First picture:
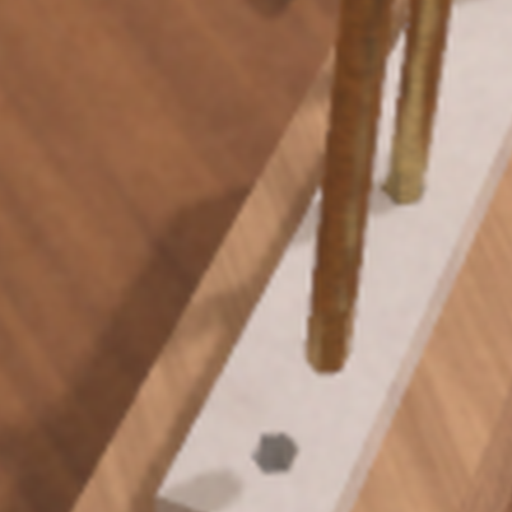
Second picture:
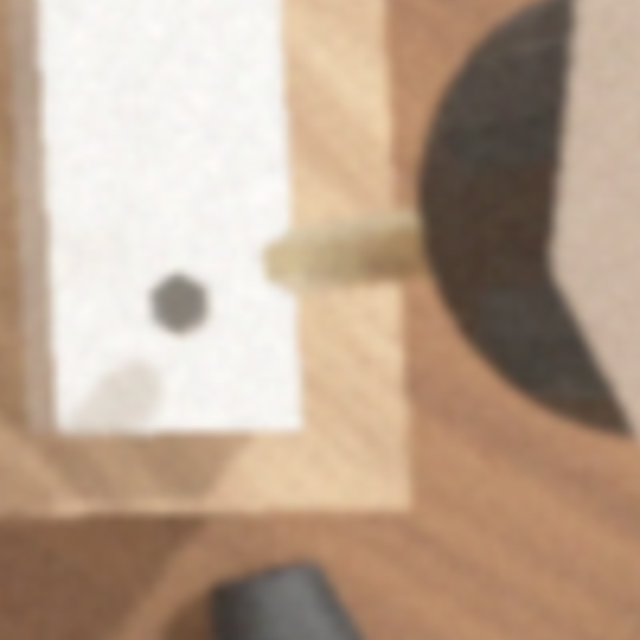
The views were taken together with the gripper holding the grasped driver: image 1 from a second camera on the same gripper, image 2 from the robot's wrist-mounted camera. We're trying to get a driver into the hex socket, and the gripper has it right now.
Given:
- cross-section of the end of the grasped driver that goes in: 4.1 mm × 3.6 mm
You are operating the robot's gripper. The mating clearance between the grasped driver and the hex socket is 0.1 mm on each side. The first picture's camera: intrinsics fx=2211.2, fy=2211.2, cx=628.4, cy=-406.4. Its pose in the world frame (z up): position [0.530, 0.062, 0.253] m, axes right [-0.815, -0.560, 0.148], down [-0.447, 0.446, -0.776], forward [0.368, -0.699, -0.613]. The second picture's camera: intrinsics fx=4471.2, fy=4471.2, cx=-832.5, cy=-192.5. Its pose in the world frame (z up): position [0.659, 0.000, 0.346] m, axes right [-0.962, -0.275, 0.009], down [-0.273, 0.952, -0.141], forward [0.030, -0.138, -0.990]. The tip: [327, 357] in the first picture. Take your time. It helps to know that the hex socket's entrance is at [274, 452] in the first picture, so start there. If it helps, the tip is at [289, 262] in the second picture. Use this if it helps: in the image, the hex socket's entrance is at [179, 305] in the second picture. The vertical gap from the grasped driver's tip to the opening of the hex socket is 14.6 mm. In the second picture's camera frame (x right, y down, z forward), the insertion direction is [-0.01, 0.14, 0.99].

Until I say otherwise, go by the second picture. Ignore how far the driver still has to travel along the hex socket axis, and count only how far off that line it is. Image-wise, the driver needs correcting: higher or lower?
Lower

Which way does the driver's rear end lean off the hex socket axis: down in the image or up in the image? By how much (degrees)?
0°
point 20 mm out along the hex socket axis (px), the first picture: [286, 329]
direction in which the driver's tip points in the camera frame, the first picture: [-0.15, 0.78, 0.61]
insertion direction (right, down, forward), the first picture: [-0.15, 0.78, 0.61]
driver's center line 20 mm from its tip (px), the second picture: [380, 248]
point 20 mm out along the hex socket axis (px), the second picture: [258, 295]
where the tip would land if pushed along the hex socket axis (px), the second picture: [230, 272]
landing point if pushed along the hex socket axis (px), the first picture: [317, 445]
